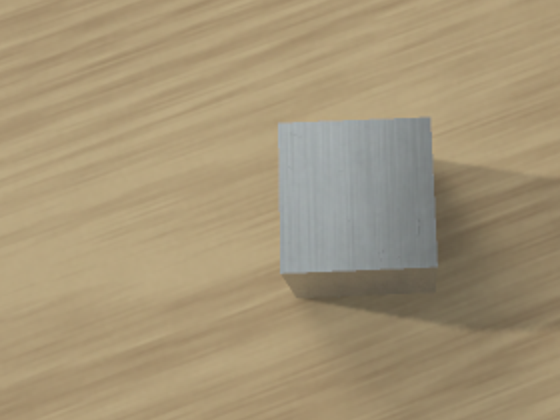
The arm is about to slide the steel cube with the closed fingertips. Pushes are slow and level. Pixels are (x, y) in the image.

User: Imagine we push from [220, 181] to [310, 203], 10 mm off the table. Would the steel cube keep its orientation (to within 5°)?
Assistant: Yes

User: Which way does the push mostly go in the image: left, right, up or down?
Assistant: right
